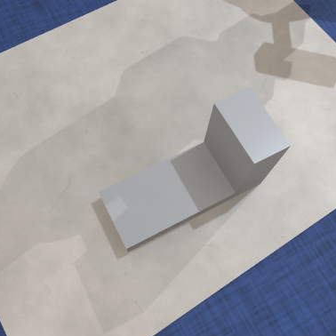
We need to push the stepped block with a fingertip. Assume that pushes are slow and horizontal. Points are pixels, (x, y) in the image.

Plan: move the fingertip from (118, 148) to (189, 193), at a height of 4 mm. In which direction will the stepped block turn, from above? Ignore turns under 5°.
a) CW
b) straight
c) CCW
c
